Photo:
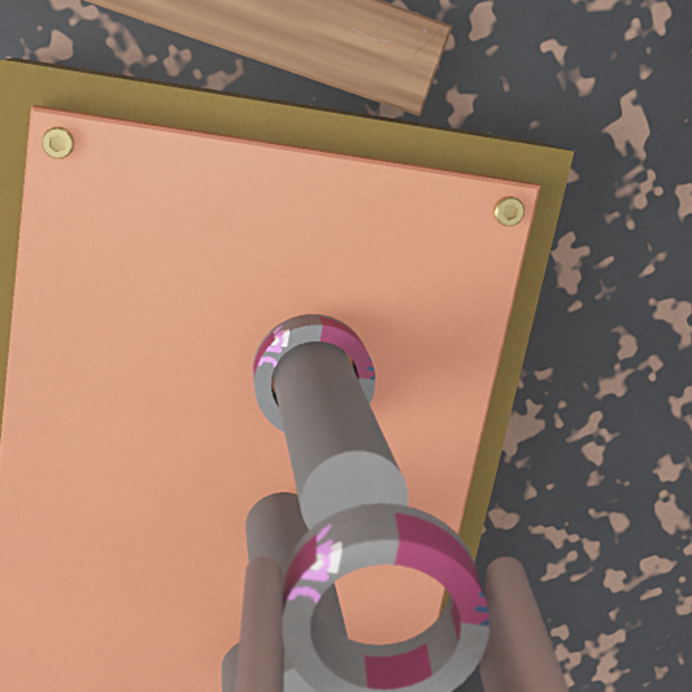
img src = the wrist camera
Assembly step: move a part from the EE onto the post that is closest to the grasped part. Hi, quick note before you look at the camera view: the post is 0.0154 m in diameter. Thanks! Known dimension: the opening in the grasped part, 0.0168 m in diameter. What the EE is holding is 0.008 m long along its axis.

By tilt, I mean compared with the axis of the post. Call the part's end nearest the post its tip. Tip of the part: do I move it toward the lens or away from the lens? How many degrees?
Away from the lens, 2°

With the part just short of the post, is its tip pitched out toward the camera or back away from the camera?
Out toward the camera

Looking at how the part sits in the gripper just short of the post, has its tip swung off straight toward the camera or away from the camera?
Its tip has swung 2° toward the camera.

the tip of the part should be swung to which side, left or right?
left
